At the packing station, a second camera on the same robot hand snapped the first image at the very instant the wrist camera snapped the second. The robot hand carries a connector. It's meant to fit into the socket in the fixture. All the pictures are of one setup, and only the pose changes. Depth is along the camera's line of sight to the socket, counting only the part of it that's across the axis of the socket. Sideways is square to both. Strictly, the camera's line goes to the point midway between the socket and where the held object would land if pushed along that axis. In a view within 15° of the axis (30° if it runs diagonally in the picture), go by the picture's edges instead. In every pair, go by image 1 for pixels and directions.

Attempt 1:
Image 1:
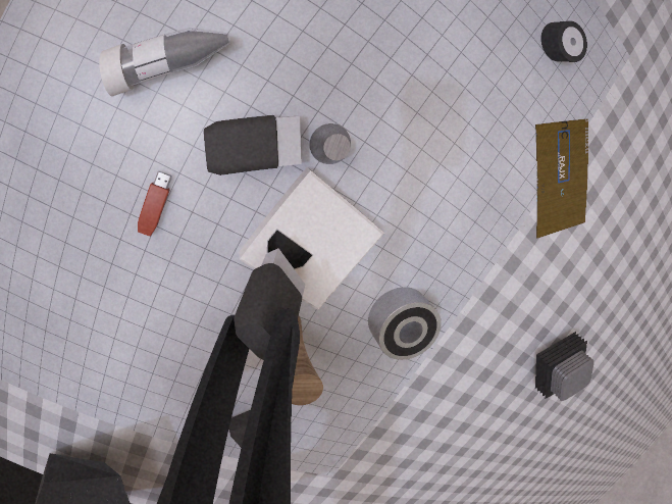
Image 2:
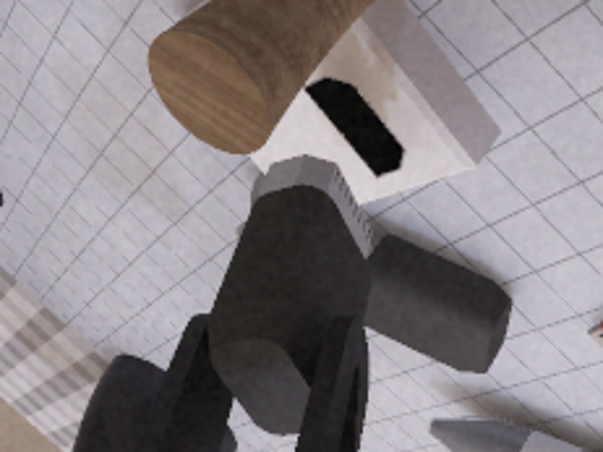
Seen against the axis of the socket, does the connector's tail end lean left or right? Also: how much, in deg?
21.9° left
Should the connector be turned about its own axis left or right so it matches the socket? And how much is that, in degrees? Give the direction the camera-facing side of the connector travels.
18.3° left
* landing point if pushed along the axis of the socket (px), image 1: (277, 254)

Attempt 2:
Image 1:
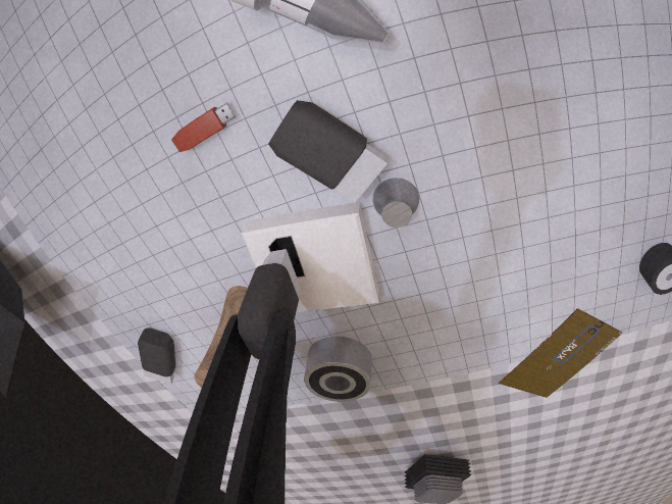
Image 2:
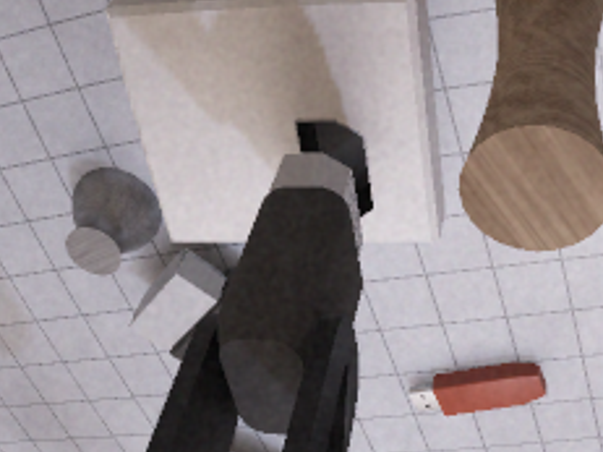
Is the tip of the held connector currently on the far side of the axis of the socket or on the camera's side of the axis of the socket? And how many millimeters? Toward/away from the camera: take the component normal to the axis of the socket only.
0.0 mm
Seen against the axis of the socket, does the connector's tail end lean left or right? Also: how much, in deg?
0.0°
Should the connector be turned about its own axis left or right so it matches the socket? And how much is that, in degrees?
0.0°
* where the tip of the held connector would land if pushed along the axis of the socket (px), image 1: (286, 258)

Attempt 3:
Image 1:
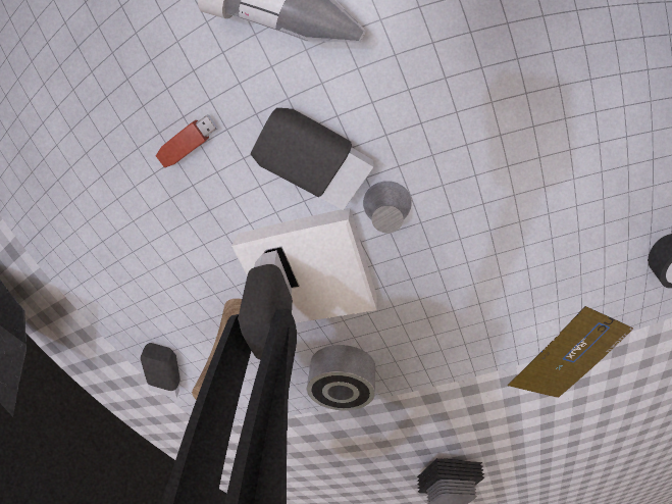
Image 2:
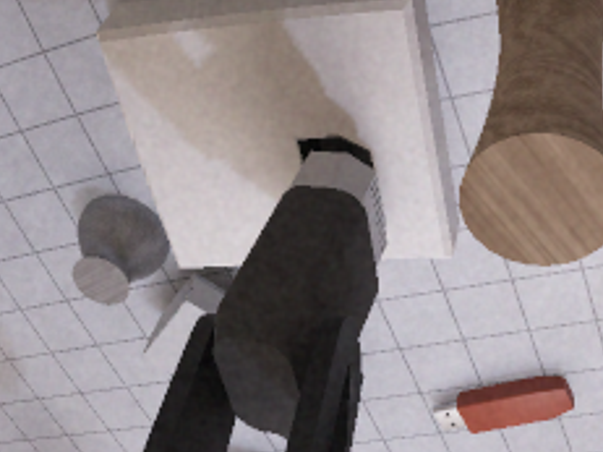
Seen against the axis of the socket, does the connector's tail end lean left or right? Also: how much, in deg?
6.4° right
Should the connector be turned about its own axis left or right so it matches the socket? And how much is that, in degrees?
3.3° left
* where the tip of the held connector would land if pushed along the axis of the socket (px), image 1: (273, 269)

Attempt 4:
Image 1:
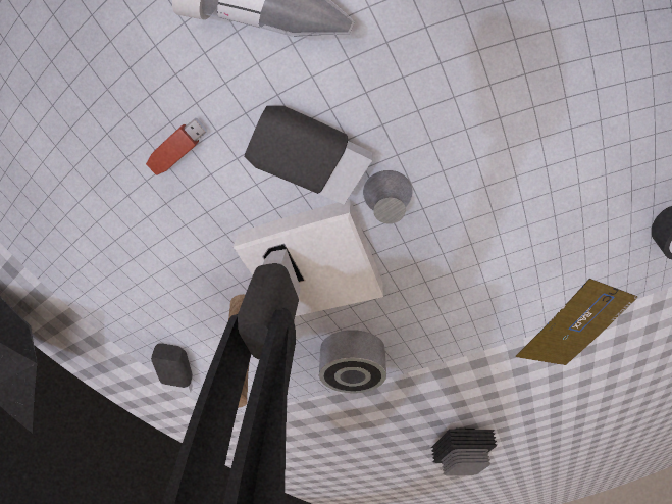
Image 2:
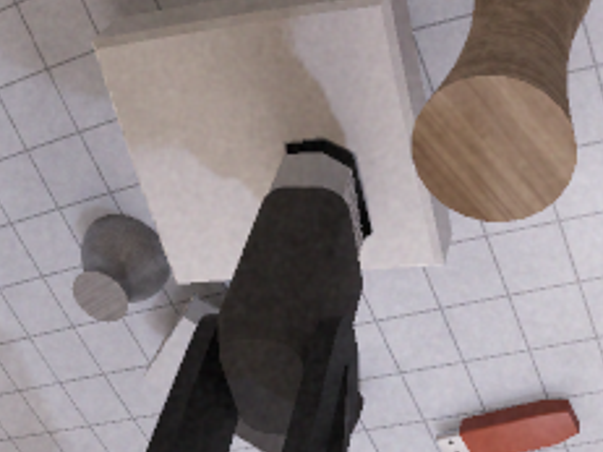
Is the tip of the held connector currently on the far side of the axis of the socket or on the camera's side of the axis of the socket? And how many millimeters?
0.1 mm to the far side
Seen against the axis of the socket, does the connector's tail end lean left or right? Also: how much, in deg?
4.3° left
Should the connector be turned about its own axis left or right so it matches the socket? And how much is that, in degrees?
6.3° left
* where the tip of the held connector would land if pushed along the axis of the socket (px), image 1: (283, 266)
